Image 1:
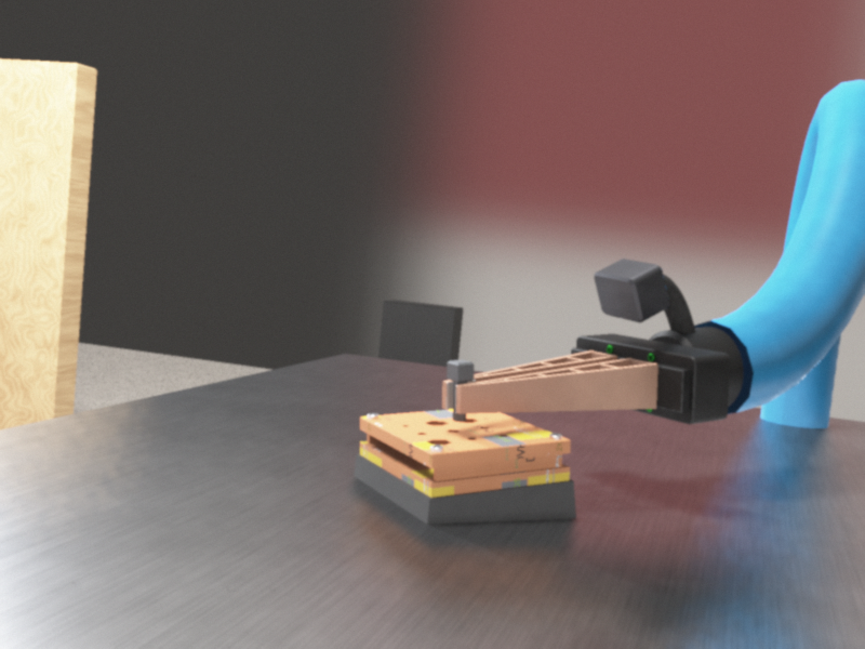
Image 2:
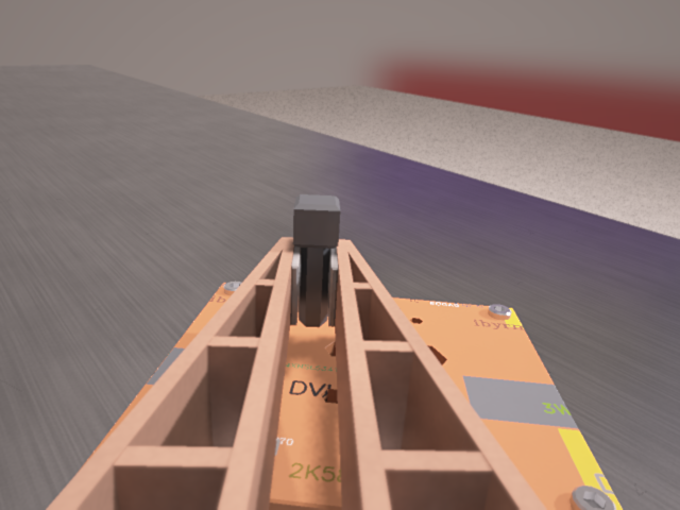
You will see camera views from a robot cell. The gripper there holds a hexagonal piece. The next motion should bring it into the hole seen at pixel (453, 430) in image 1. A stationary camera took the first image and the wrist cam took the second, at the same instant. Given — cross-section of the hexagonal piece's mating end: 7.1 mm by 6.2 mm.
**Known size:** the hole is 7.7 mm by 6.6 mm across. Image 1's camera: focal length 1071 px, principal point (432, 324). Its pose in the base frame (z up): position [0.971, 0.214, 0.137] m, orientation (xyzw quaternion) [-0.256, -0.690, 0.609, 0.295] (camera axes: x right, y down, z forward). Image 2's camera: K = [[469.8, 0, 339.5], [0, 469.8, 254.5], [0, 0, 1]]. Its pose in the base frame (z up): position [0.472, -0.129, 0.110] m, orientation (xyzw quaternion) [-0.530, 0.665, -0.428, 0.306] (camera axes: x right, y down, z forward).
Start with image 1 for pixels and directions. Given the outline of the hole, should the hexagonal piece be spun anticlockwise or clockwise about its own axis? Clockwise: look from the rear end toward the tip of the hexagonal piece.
Clockwise

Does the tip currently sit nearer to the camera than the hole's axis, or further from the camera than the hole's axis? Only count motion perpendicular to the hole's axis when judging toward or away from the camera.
Nearer

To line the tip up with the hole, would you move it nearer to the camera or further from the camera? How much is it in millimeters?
6.7 mm further
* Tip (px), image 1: (459, 420)
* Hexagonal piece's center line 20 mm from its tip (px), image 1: (460, 382)
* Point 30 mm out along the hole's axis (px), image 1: (454, 373)
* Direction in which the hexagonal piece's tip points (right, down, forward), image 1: [-0.01, 0.99, 0.12]
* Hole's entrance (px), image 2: (340, 349)
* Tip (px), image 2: (312, 321)
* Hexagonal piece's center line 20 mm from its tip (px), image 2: (315, 245)
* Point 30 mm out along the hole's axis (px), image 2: (347, 235)
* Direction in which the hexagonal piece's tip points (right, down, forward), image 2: [-0.06, 0.93, 0.36]
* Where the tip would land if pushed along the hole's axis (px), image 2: (311, 345)
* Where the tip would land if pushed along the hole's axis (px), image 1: (459, 433)
